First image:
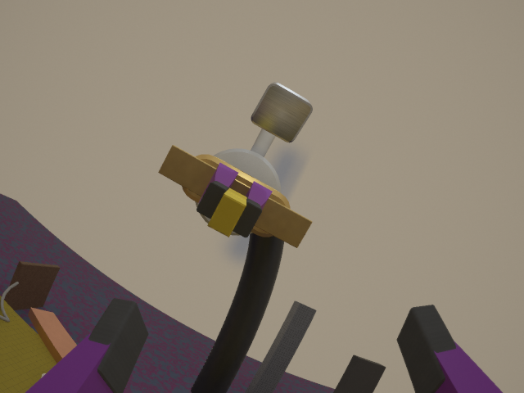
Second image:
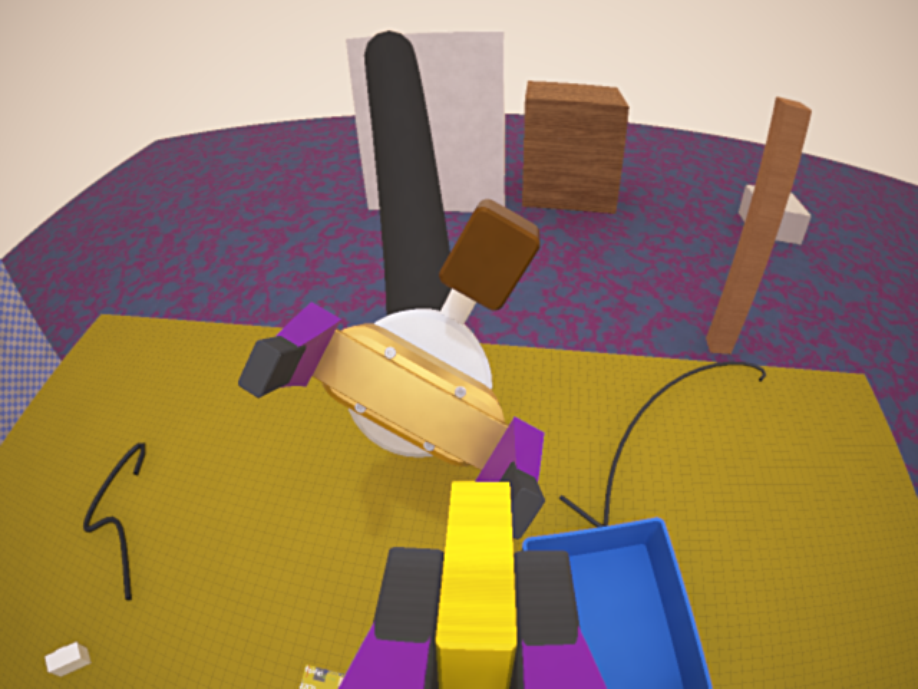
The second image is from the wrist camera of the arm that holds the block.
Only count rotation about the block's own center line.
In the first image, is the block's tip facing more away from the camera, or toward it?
toward
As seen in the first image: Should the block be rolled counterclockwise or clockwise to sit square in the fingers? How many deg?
0°
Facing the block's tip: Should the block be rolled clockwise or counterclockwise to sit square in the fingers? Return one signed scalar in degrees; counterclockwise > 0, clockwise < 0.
0
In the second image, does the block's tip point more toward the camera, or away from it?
away
